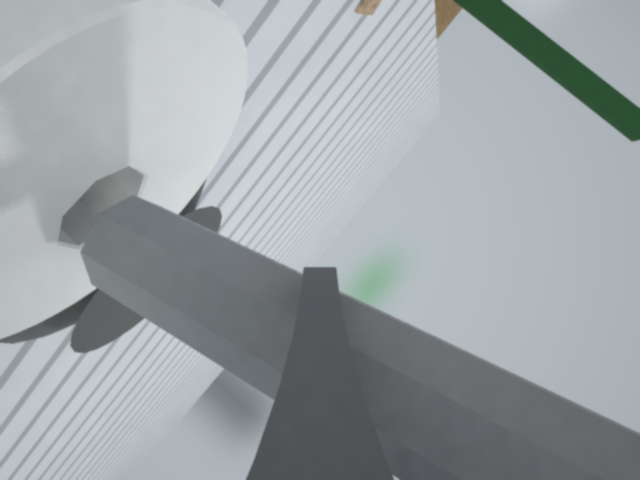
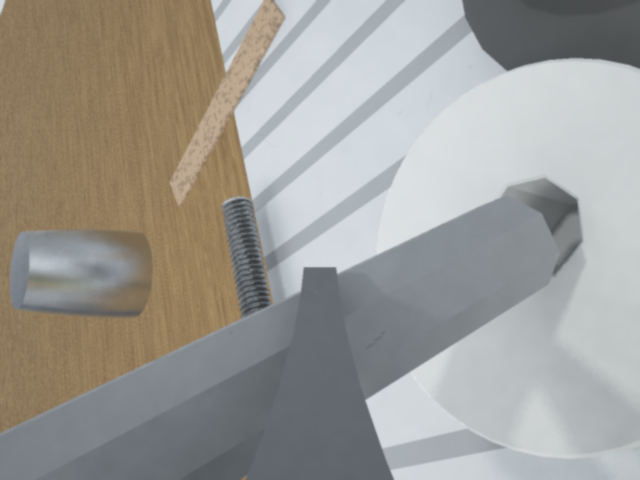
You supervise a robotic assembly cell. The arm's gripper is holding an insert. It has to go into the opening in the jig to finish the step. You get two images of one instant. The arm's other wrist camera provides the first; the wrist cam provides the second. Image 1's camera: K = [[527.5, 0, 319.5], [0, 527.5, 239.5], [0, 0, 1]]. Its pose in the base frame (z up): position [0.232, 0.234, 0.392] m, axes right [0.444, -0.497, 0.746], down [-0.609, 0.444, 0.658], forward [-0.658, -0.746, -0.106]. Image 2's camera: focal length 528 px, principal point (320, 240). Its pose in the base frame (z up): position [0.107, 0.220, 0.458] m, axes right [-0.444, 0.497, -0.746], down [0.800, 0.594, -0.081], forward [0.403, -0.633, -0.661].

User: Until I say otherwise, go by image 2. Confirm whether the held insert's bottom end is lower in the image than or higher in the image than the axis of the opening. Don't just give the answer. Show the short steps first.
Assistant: Tip at (512, 243), opening at (529, 228)
Gap along the axis ≈ 11.6 mm
Pushed straight in, it lands at (537, 247)
Its miss has a component of 17.7 px down in the image
Scale that way ≈ 4.21 px/mm
Offset = 17.7 / 4.21 = 4.2 mm
Final answer: Lower

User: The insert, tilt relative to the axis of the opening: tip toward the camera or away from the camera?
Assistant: Toward

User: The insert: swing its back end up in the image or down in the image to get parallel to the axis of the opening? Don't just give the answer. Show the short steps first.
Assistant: Tip at (512, 243)
50 mm back along its center line: (331, 342)
If it were straight, that would be at (354, 219)
The difference has a component of 132.1 px down in the image
At about 5.89 px/mm, that's 132.1 / 5.89 = 22.4 mm
Its back end leans asin(22.4 / 50) = 27° that way, so its tip points up in the image
Final answer: Up

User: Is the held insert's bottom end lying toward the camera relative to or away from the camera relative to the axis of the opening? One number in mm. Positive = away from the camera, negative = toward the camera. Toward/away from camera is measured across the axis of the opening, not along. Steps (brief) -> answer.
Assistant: Image 2: tip at (512, 243), opening at (529, 228)
Image 1: tip at (127, 243), opening at (104, 208)
Let g be the gap along the axis, d the offset away from image 2's camera, and s the offset downward in image 2
s ≈ 4.2 mm
In image 2 it looks 2.6 mm out along the axis: 0.46 g + 0.89 d - 0.03 s = 2.6
In image 1 it looks 8.6 mm out along the axis: 0.91 g + 0.06 d - 0.41 s = 8.6
Solving: g = 11.5 mm, d = -2.9 mm
Final answer: -2.9

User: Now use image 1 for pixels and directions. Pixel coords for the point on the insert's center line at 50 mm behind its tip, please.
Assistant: (308, 342)

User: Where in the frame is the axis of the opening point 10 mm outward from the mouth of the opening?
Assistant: (135, 236)

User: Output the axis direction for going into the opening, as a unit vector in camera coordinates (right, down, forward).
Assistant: [-0.75, -0.66, 0.11]

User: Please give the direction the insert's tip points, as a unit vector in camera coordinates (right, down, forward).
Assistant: [-0.81, -0.35, 0.46]

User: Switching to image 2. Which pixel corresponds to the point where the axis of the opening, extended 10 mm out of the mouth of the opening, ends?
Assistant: (508, 223)

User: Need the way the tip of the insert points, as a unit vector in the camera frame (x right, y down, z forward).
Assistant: [0.81, -0.35, 0.46]

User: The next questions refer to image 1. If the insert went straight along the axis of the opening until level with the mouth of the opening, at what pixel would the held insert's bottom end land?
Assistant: (90, 209)

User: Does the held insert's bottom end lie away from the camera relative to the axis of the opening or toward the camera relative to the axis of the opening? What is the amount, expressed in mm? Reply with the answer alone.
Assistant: Toward, 4.6 mm

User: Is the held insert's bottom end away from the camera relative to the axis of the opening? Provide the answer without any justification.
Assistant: No

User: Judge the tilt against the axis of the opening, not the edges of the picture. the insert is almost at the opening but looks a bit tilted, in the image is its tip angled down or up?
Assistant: its tip is angled down.
